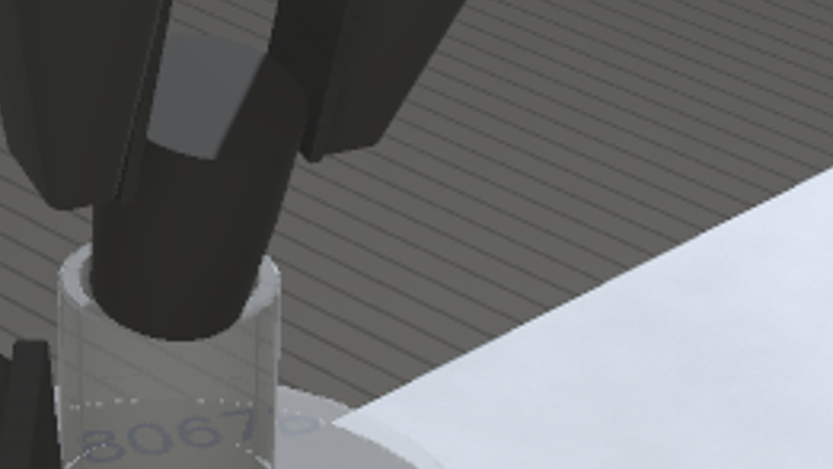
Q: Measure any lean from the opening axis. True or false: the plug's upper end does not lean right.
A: false
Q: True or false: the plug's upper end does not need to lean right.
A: true
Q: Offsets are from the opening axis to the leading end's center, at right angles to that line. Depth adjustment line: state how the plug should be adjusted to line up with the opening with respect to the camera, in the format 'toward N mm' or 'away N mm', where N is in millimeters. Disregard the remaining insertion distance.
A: away 6.4 mm
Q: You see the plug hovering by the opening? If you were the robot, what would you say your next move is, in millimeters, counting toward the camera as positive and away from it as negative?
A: -6.4 mm
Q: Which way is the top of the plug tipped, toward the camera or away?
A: toward
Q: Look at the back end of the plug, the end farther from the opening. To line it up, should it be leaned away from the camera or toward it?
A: Away
